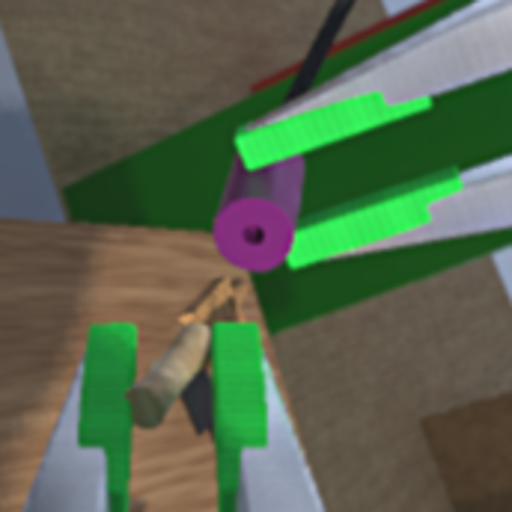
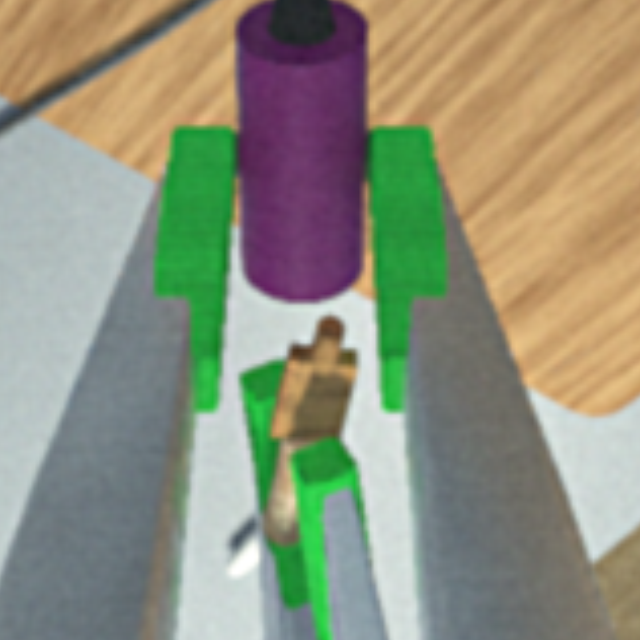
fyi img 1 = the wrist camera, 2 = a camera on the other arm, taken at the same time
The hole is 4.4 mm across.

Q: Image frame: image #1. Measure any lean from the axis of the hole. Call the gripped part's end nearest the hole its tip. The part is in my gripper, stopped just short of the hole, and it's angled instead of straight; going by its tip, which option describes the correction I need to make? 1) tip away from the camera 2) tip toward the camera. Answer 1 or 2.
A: 2
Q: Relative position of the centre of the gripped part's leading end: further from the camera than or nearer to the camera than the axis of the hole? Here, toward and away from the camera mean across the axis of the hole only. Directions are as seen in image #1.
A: Further
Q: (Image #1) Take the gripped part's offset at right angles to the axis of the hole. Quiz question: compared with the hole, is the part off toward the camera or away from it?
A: Away from it
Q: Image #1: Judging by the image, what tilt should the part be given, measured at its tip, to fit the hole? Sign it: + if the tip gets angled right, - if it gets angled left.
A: -12°
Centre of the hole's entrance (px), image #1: (253, 235)
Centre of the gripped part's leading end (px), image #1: (239, 288)
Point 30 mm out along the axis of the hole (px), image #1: (236, 309)
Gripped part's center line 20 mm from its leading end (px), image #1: (204, 332)
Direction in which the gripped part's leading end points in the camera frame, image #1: [0.35, -0.23, 0.91]
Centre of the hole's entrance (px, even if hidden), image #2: (302, 262)
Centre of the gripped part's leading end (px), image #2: (331, 326)
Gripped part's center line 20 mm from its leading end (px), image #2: (309, 415)
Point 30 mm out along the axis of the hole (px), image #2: (303, 432)
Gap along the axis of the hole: 14 mm
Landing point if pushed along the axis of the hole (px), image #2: (331, 247)
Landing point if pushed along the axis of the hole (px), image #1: (247, 256)
